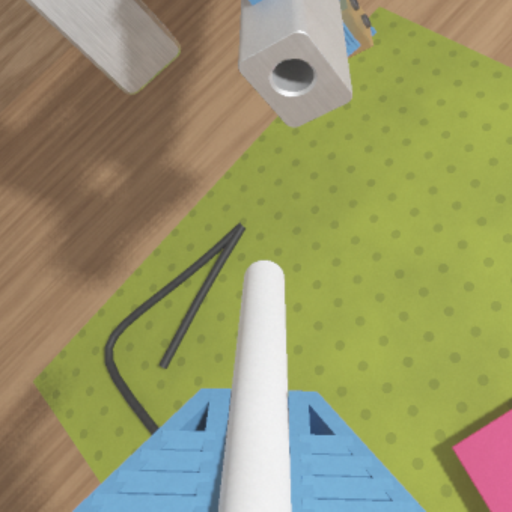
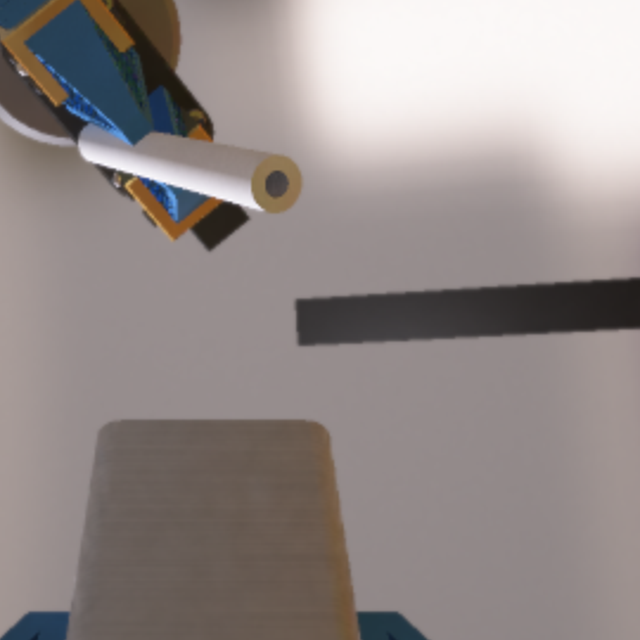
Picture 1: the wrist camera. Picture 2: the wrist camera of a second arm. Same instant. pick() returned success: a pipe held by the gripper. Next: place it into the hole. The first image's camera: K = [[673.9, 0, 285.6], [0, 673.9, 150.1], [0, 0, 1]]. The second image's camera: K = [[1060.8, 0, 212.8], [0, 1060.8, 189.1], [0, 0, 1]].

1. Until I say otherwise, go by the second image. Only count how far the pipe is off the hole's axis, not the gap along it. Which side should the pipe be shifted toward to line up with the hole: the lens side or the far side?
the far side

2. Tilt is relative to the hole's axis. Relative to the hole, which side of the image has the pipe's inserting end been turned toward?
Right

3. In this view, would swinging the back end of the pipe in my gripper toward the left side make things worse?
Yes

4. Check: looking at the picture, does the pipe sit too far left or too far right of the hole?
Too far right

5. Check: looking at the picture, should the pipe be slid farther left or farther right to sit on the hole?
Farther left

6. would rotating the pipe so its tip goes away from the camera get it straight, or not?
yes
